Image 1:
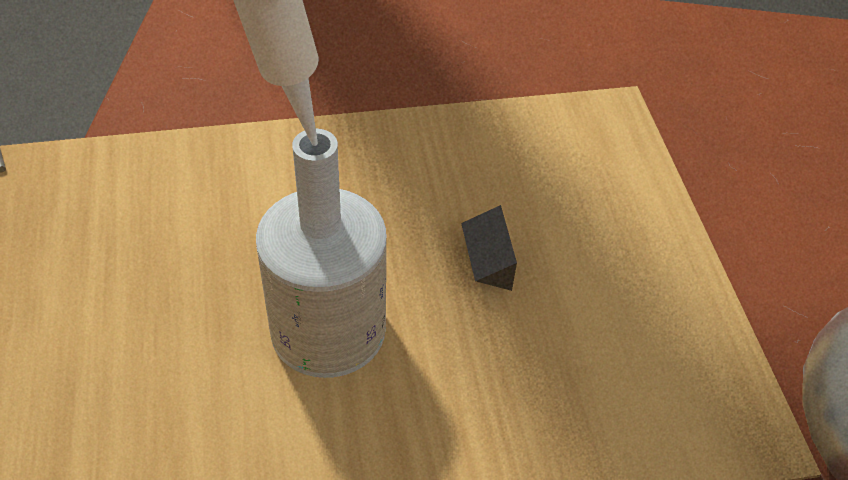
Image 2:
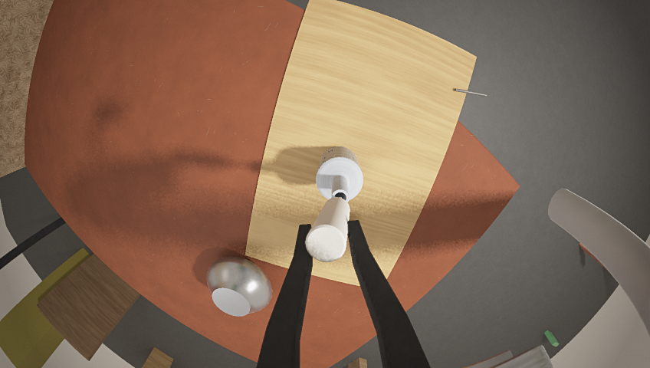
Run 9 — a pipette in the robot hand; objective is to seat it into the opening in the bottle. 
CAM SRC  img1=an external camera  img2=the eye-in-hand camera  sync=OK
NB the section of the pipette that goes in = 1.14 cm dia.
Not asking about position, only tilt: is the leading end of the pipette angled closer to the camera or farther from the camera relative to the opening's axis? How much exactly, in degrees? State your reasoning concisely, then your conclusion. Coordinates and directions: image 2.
Leading end at [340, 198]
50 mm back along its center line: [336, 211]
If it were straight, that would be at [341, 223]
The difference has a component of 11.3 px closer to the camera
At about 1.18 px/mm, that's 11.3 / 1.18 = 9.6 mm
Its back end leans asin(9.6 / 50) = 11° that way, so its leading end points farther from the camera
=> 11 deg farther
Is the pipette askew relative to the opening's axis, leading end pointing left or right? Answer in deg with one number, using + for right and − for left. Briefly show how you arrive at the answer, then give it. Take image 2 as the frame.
Leading end at [340, 198]
50 mm back along its center line: [336, 211]
If it were straight, that would be at [341, 223]
The difference has a component of 4.7 px left
At about 1.33 px/mm, that's 4.7 / 1.33 = 3.5 mm
Its back end leans asin(3.5 / 50) = 4° that way, so its leading end points right
=> 4
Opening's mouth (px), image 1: [314, 144]
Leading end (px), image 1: [314, 143]
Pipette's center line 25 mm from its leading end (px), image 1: [301, 101]
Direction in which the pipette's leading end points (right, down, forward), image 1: [0.09, 0.51, 0.86]
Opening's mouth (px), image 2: [340, 198]
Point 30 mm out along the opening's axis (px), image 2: [340, 211]
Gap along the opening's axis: 0.4 mm
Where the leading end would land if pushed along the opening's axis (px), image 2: [340, 198]
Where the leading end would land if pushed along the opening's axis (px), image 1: [314, 144]
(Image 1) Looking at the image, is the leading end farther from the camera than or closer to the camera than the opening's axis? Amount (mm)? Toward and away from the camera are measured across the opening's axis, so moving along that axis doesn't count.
0.1 mm farther
